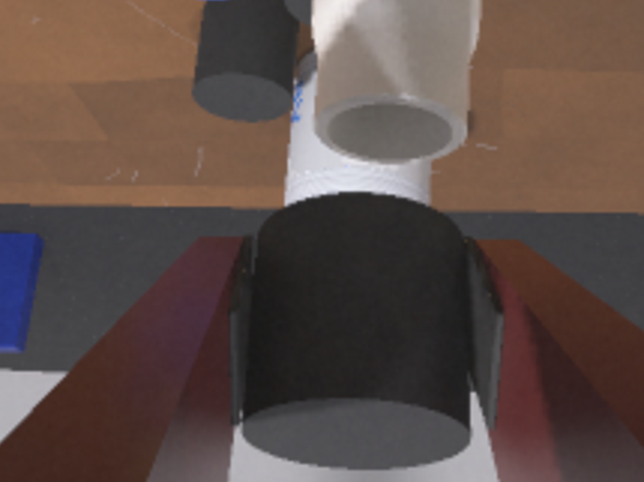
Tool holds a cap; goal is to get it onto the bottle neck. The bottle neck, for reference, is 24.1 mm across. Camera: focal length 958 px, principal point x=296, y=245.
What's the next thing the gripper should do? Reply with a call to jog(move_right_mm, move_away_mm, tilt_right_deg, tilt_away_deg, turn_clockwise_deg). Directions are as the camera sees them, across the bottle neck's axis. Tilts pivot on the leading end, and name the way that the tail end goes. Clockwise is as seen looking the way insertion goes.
jog(3.5, 6.6, -2, 9, 0)
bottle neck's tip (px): x=389, y=133
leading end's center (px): x=359, y=245
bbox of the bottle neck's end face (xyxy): [316, 98, 464, 164]
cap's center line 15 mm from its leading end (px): x=357, y=341
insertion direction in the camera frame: [0.08, -0.94, 0.33]
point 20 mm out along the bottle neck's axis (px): x=382, y=253
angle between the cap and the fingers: 41°
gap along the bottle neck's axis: 21.2 mm
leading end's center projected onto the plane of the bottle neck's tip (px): x=367, y=113
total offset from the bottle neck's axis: 7.4 mm
